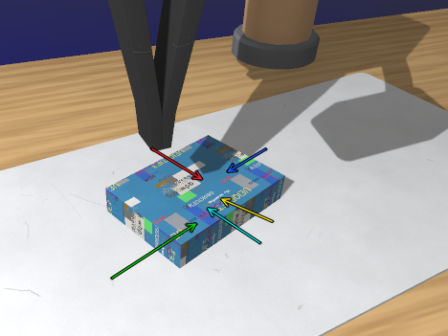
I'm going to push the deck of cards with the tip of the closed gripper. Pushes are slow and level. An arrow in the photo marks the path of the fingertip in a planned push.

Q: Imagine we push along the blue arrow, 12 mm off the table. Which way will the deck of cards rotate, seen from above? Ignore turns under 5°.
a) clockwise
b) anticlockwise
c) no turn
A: c
